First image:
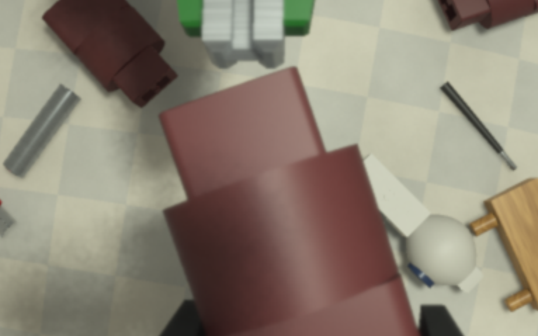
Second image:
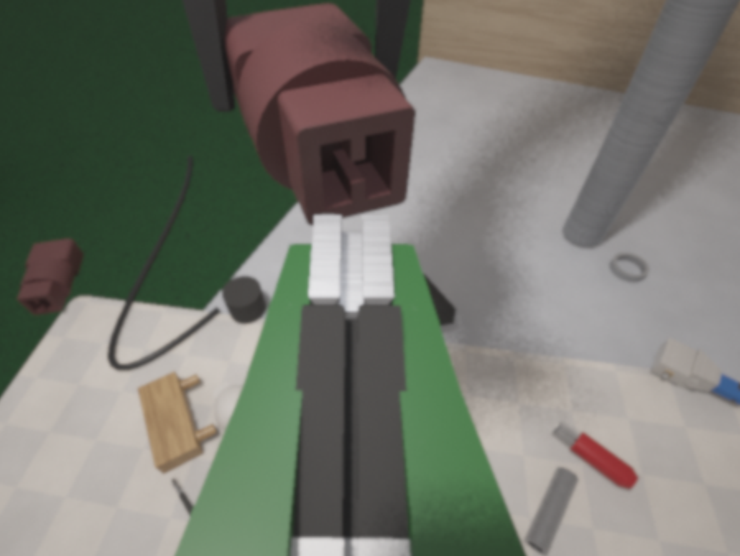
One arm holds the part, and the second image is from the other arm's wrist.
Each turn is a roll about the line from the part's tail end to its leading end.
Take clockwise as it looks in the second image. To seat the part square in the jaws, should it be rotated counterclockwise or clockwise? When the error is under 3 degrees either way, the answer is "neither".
neither
